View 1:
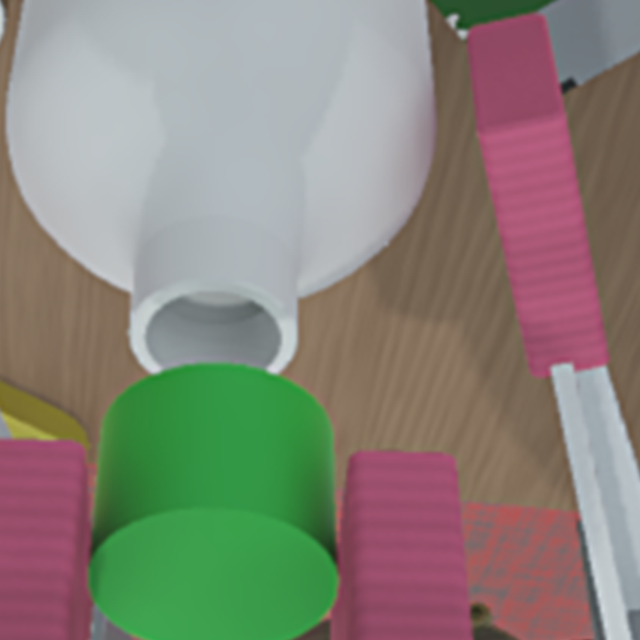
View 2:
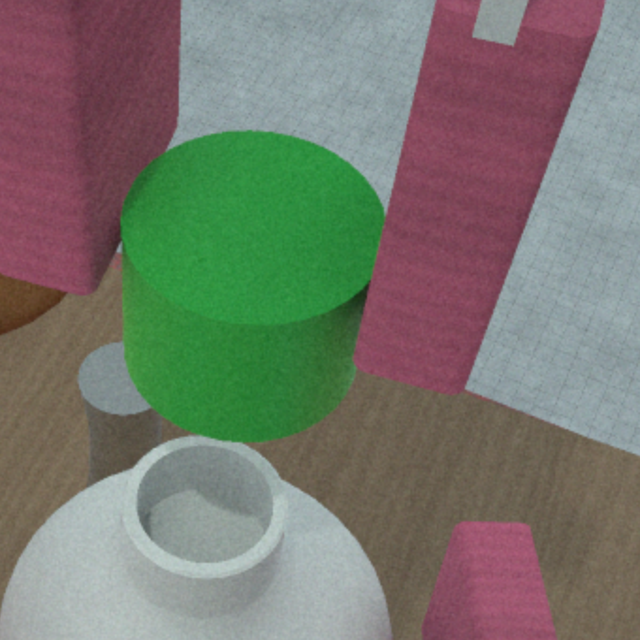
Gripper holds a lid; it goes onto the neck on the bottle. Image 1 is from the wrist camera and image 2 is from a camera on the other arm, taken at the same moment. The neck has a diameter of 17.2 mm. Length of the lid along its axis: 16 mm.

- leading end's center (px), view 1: (216, 438)
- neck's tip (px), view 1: (213, 339)
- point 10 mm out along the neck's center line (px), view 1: (210, 413)
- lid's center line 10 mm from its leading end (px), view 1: (214, 525)
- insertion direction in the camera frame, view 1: [0.03, -0.74, 0.68]
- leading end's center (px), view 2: (240, 347)
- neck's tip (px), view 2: (204, 502)
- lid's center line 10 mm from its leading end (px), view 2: (248, 274)
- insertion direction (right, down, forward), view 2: [0.00, 0.55, 0.83]
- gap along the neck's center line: 1.84 cm
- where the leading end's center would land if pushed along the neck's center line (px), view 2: (229, 456)
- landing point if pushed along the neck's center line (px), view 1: (221, 297)
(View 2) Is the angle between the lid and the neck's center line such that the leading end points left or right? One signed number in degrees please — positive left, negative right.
0
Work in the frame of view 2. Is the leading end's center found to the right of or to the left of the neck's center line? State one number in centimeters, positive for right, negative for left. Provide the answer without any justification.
0.21
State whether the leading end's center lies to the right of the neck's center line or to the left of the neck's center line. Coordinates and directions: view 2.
right
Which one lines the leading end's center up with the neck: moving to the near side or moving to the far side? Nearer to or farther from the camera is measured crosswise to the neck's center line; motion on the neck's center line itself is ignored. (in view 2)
near side
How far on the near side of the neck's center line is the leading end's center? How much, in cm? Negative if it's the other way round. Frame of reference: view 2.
-0.58
